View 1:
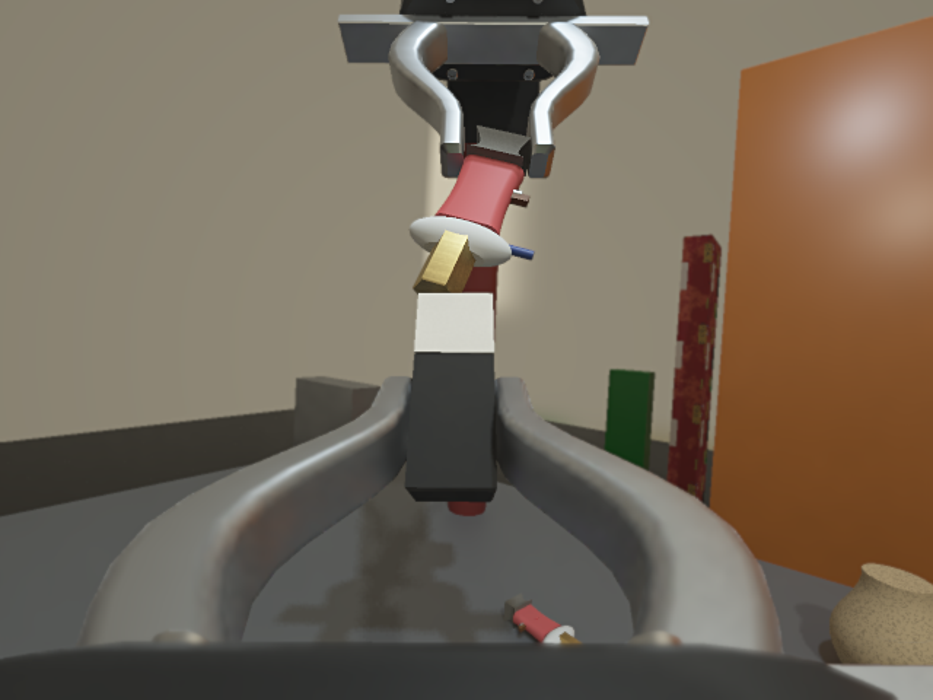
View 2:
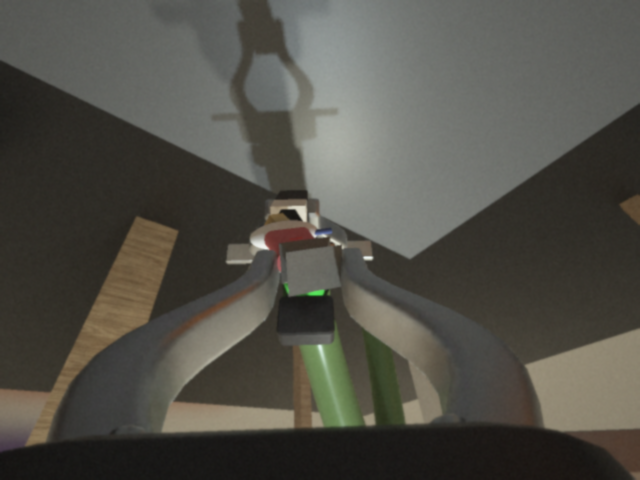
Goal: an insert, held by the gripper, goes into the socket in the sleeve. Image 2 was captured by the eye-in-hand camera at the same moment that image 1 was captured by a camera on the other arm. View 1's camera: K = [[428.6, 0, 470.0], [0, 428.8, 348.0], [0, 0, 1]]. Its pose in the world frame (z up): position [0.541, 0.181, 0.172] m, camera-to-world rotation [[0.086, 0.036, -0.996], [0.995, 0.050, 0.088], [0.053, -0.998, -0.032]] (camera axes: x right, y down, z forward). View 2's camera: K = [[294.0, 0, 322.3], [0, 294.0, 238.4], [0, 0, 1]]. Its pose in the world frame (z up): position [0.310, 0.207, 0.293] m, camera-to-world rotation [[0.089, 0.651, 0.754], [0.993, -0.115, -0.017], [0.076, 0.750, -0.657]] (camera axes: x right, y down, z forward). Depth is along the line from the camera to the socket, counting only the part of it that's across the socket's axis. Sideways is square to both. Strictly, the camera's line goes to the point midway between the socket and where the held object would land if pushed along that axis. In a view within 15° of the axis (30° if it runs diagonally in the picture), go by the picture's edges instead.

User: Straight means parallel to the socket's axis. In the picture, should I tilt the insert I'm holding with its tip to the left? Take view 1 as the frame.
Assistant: No

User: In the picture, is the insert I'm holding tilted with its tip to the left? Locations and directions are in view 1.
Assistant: Yes

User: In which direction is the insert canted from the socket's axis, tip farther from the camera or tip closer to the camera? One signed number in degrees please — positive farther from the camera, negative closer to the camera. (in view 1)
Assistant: -1
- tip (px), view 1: (434, 295)
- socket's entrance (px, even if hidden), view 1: (456, 310)
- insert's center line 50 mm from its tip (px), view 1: (489, 180)
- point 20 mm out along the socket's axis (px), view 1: (457, 253)
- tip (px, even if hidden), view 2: (276, 224)
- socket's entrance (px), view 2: (288, 221)
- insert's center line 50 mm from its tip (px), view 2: (302, 255)
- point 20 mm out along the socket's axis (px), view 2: (285, 233)
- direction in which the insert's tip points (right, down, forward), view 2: [-0.34, -0.28, 0.90]
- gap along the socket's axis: 5 mm
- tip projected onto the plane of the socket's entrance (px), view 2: (277, 221)
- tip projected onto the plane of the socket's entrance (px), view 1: (433, 310)

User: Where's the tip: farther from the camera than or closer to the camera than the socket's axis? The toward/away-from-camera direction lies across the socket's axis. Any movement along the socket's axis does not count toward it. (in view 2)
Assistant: farther

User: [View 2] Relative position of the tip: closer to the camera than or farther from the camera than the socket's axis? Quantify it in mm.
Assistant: farther, 2 mm

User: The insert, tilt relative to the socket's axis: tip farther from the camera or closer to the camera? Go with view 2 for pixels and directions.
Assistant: farther

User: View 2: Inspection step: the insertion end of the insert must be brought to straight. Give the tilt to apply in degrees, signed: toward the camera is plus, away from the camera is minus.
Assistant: 9°
